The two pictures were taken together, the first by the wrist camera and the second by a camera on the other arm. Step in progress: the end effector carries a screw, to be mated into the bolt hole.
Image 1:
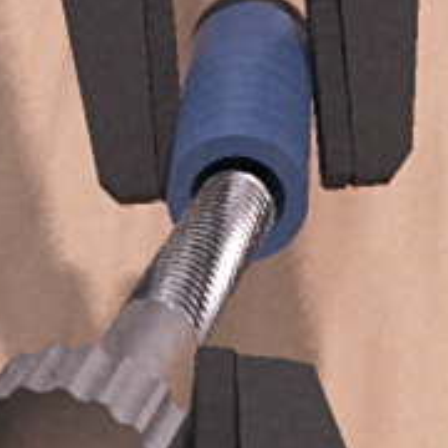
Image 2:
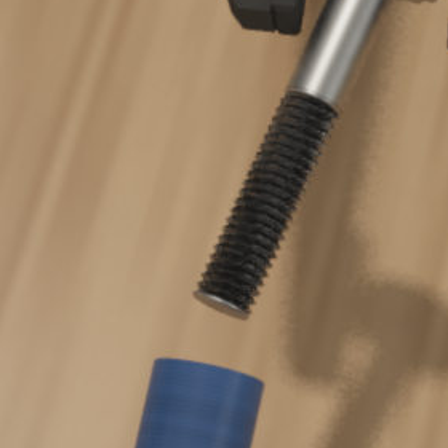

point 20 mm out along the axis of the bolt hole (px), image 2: (253, 171)
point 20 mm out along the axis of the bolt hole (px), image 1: (224, 329)
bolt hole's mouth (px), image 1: (237, 199)
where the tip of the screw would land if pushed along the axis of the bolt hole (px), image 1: (240, 171)
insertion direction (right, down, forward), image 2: [-0.21, 0.97, -0.14]
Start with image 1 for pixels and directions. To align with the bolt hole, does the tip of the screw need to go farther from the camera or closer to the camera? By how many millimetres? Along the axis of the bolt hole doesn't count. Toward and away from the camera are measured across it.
farther, 2 mm
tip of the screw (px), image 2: (219, 307)
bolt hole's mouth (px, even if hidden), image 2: (209, 372)
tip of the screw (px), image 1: (236, 206)
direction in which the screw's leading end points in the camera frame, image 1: [0.26, -0.41, 0.87]
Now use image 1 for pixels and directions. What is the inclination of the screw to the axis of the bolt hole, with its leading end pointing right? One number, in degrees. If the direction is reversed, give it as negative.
12.1
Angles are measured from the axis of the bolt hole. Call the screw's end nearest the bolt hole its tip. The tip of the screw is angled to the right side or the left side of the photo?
It is angled to the right side.
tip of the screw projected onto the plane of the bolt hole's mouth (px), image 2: (206, 368)
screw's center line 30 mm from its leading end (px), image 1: (115, 400)
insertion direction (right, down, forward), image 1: [0.05, -0.45, 0.89]
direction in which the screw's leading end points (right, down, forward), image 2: [-0.41, 0.91, -0.10]
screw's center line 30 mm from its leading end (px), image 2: (348, 23)
